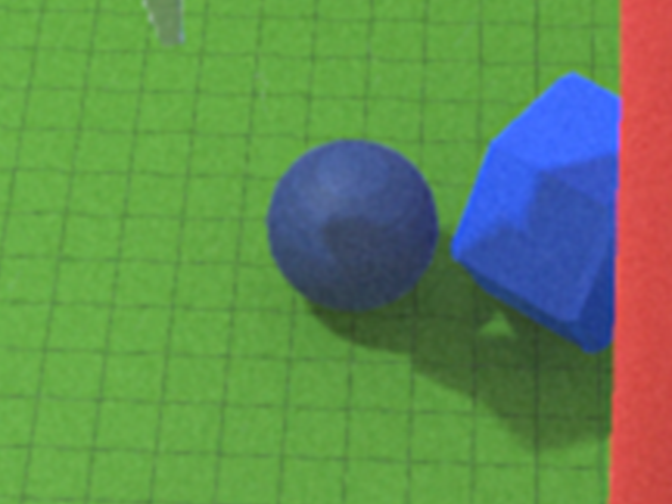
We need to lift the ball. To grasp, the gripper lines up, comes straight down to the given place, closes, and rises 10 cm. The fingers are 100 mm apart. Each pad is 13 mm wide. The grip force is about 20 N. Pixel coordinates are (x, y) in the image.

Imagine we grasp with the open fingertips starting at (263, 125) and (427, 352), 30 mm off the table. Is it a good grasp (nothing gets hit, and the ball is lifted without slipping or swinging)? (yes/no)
yes
